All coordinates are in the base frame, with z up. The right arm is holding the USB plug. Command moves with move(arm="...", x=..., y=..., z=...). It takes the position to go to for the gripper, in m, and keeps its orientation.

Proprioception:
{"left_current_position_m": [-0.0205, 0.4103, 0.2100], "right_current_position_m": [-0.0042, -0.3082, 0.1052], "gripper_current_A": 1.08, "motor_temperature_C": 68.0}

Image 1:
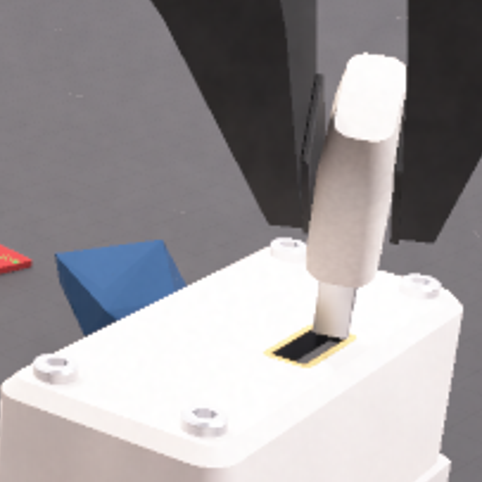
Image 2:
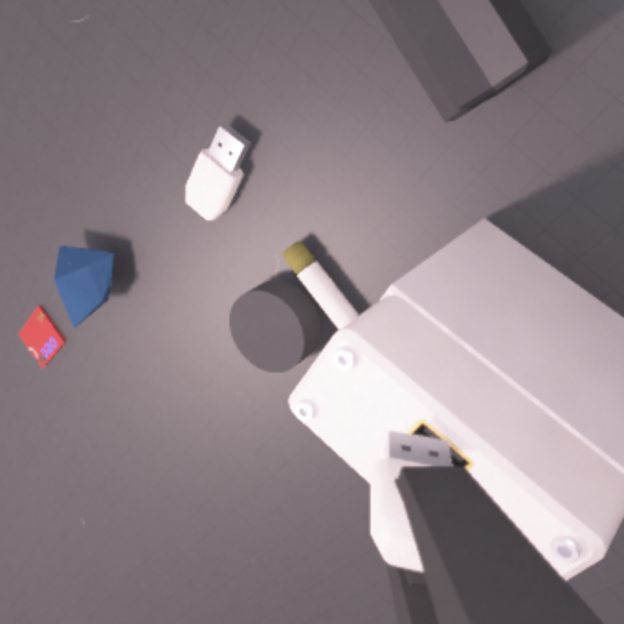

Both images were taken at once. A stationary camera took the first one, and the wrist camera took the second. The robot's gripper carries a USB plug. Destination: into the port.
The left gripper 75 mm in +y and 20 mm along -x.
move(arm="left", x=-0.0405, y=0.4853, z=0.2100)
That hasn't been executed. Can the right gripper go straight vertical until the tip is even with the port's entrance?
move(arm="right", x=-0.0042, y=-0.3082, z=0.1003)
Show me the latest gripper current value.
1.08 A
